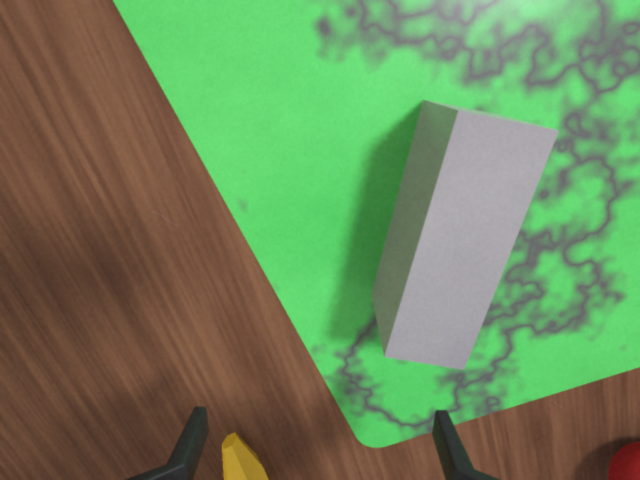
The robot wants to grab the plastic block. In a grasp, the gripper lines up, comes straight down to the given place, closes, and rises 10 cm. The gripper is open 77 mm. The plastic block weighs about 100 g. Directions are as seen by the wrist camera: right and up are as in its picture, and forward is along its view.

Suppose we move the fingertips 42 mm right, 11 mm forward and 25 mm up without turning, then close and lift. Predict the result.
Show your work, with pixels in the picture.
Open fingertips: (329, 340) and (539, 343)
Their height above the table: 40 mm
Way in: clear.
The fingers overlap it by 5 mm from their tips.
Width at the pads: 31 mm
Once gripped, the pads press on it head-on.
Weight: about 100 g
Center of mass: (443, 231), 38 mm horizontally from the middle of where it's gripped
The pads can hold that.
Answer: It's held firmly, and lifts cleanly.

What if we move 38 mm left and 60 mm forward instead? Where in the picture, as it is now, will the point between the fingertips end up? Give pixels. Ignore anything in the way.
(241, 367)

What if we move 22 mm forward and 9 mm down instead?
(320, 418)

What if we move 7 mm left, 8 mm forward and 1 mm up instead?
(299, 410)

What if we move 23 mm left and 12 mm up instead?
(253, 385)
